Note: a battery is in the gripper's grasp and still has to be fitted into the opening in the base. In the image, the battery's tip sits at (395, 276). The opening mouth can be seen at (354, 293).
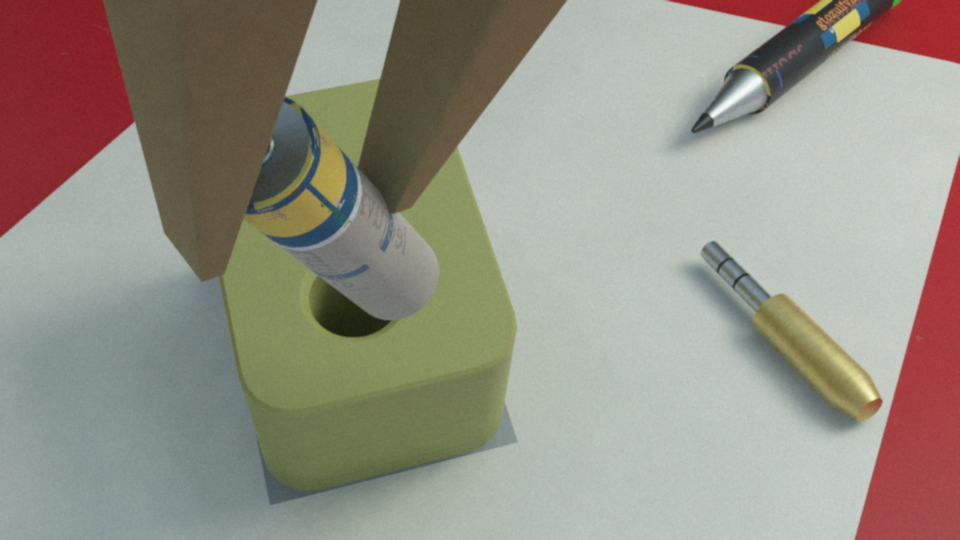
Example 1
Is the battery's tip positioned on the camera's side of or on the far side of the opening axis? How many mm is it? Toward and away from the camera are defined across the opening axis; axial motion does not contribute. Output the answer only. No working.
Camera's side, 14 mm
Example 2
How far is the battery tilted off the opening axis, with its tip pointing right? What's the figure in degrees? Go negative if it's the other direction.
18
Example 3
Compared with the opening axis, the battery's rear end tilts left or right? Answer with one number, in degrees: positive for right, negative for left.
-18
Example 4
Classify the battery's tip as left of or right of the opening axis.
Right
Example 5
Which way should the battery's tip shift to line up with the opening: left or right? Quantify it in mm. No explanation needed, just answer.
Left, 9 mm
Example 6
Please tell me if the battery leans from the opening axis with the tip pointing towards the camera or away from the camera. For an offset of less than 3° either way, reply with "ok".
Away
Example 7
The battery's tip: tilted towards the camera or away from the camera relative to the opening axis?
Away
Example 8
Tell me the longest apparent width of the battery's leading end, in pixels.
92 px
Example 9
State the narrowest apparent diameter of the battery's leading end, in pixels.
82 px
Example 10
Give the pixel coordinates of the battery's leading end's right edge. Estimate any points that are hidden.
(439, 269)
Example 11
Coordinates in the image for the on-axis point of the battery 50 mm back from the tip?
(296, 186)
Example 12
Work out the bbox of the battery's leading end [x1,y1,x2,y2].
[352, 232, 439, 320]
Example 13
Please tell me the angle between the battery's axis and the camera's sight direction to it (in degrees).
25°
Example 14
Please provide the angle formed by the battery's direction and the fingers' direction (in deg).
42°
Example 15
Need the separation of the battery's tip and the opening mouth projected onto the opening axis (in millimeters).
30 mm
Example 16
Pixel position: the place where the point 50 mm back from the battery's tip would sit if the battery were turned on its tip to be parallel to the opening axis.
(391, 118)
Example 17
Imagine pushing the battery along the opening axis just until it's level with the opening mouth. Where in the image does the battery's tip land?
(397, 344)
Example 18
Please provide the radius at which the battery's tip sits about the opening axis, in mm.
16 mm
